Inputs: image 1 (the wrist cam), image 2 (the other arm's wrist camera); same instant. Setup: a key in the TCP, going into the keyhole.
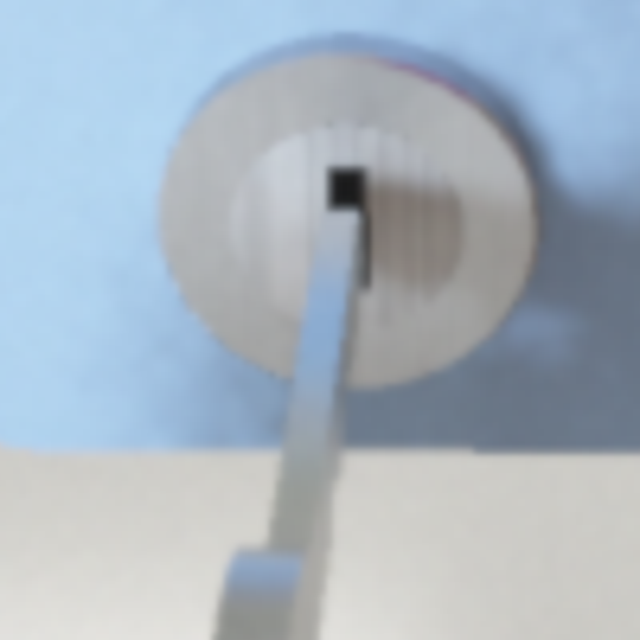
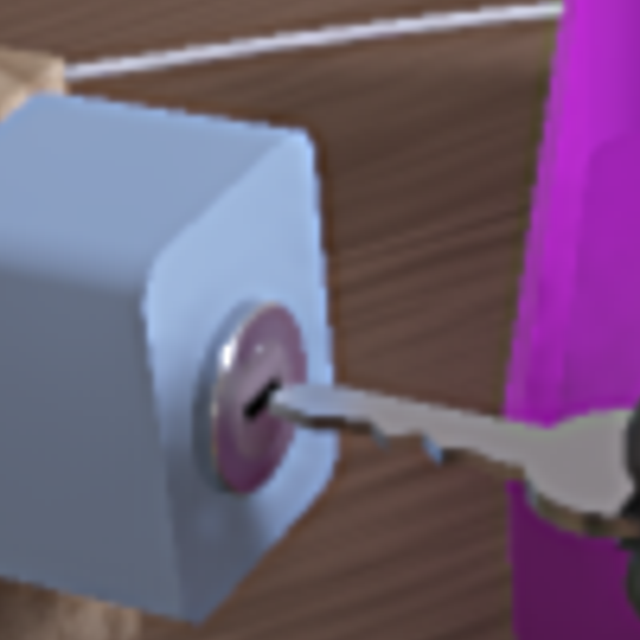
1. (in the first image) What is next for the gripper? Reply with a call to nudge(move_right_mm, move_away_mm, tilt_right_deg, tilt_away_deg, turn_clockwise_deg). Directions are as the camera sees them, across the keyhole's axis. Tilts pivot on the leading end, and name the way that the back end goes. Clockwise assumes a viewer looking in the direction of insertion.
nudge(0.0, 0.0, 0, 0, 0)
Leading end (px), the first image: (345, 245)
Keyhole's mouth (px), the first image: (348, 229)
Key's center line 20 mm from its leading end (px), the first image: (314, 456)
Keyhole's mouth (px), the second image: (262, 399)
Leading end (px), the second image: (274, 402)
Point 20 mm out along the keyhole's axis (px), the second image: (412, 430)
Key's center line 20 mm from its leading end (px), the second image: (426, 433)
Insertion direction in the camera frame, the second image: [-0.88, -0.21, 0.43]
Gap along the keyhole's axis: 1.8 mm
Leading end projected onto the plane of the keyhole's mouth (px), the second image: (262, 399)
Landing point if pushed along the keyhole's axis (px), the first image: (347, 229)
